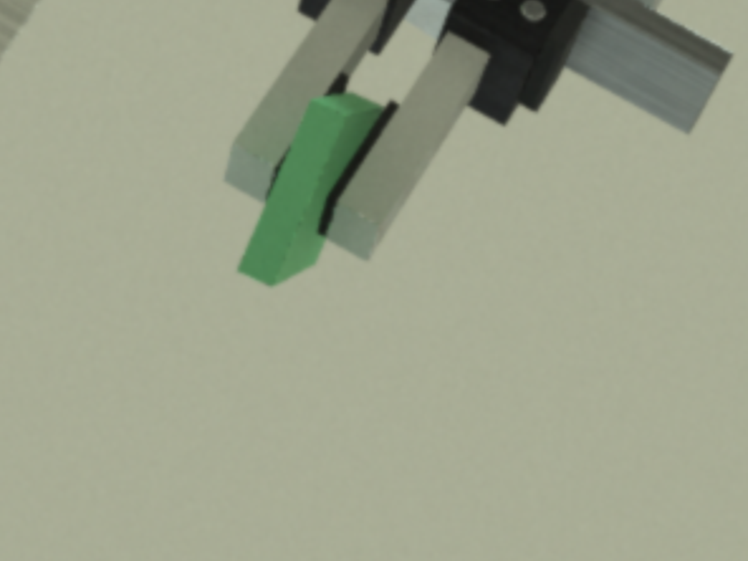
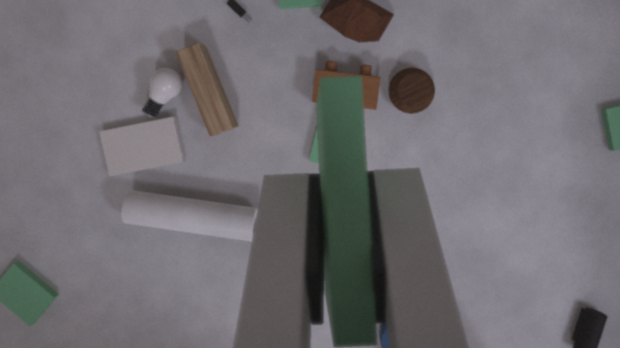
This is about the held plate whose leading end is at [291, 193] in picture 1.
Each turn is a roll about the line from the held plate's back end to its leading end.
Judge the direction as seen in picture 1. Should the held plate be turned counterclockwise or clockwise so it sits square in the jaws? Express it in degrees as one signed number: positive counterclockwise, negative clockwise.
-5
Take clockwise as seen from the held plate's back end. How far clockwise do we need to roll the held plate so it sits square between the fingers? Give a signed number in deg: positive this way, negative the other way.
-5
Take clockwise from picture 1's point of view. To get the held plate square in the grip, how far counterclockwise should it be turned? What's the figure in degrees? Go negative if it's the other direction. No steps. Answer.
-5
